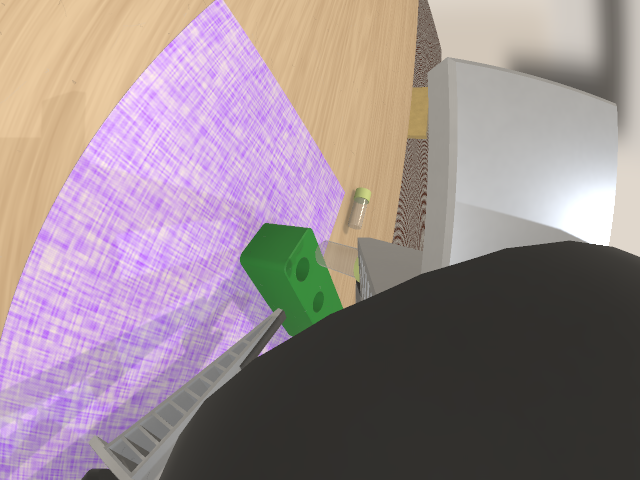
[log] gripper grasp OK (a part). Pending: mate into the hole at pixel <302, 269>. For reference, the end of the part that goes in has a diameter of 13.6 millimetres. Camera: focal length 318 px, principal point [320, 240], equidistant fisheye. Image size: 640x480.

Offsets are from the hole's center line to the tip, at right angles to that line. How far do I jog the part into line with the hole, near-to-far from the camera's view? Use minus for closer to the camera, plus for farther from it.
+13 mm

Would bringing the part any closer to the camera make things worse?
Yes

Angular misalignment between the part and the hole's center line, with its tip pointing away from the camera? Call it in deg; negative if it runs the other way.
+20

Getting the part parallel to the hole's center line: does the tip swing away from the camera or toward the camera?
Toward

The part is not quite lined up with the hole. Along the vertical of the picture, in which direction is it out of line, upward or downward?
Upward

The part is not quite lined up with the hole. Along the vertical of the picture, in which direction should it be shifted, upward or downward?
Downward

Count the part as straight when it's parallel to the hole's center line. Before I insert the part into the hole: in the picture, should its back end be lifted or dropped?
Lifted
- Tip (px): [324, 252]
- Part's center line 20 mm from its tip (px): [351, 261]
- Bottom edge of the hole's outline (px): [300, 281]
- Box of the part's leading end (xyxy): [315, 241, 333, 264]
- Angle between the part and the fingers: 39°
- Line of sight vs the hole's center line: 59°
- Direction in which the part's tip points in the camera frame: [-0.64, -0.17, 0.75]
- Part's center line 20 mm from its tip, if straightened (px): [359, 258]
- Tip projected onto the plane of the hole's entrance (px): [293, 248]
